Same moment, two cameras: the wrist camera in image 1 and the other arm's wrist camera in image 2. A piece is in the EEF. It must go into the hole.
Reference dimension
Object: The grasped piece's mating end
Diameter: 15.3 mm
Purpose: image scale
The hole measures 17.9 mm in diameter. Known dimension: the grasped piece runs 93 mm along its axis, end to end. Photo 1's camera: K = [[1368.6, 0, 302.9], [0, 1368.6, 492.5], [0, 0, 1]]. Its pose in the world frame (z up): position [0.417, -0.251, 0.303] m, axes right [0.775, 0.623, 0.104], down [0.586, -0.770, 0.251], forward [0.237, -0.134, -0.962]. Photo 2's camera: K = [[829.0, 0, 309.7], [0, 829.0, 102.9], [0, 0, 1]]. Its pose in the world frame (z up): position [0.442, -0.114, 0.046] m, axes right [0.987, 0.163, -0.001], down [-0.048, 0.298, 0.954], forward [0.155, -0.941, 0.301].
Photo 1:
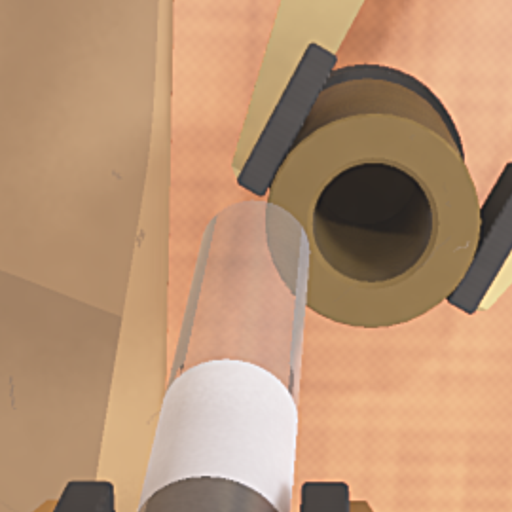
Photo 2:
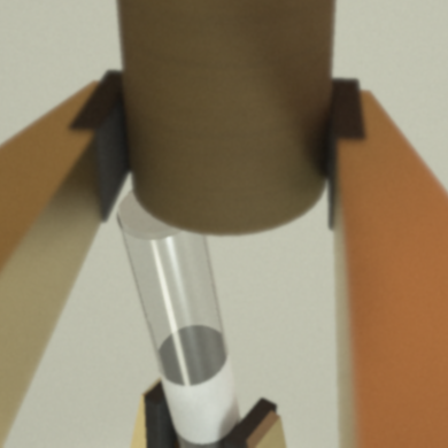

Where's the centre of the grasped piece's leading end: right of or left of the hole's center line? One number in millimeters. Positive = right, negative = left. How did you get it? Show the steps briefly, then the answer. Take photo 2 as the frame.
Leading end at [157, 204], hole at [230, 177]
Gap along the axis ≈ 12.4 mm
Pushed straight in, it lands at [153, 146]
Its miss has a component of 75.0 px left
Scale that way ≈ 5.96 px/mm
Offset = 75.0 / 5.96 = 12.6 mm
Answer: -12.6
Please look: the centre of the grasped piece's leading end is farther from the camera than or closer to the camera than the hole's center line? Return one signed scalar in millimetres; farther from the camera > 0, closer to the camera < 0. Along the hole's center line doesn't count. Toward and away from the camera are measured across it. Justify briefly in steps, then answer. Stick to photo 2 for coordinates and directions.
Photo 2: leading end at [157, 204], hole at [230, 177]
Photo 1: leading end at [255, 249], hole at [372, 224]
Let g be the gap along the axis, d the offset away from photo 2's camera, and s the offset to the right in photo 2
s ≈ -12.6 mm
In photo 2 it looks 4.5 mm out along the axis: 0.83 g - 0.56 d - 0.03 s = 4.5
In photo 1 it looks 1.1 mm out along the axis: 0.22 g + 0.67 d + 0.71 s = 1.1
Solving: g = 12.3 mm, d = 10.9 mm
Answer: 10.9
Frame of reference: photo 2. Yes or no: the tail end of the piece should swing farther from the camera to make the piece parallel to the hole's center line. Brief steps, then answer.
Leading end at [157, 204]
50 mm back along its center line: [195, 365]
If it were straight, that would be at [170, 399]
The difference has a component of 28.6 px farther from the camera
At about 3.58 px/mm, that's 28.6 / 3.58 = 8.0 mm
Its tail end leans asin(8.0 / 50) = 9° that way, so its leading end points closer to the camera
Answer: No
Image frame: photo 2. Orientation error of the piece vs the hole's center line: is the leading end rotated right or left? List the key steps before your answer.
Leading end at [157, 204]
50 mm back along its center line: [195, 365]
If it were straight, that would be at [170, 399]
The difference has a component of 25.0 px right
At about 4.72 px/mm, that's 25.0 / 4.72 = 5.3 mm
Its tail end leans asin(5.3 / 50) = 6° that way, so its leading end points left
Answer: Left
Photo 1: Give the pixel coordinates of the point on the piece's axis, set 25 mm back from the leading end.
[242, 332]
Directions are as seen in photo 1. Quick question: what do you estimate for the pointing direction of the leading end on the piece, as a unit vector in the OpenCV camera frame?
[0.04, -0.56, 0.82]
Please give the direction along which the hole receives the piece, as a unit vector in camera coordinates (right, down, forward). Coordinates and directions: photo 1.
[0.02, -0.40, 0.92]
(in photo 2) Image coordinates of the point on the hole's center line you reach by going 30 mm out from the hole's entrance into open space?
[232, 315]
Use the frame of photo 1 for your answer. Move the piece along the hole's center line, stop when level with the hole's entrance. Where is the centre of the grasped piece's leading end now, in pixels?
[259, 229]
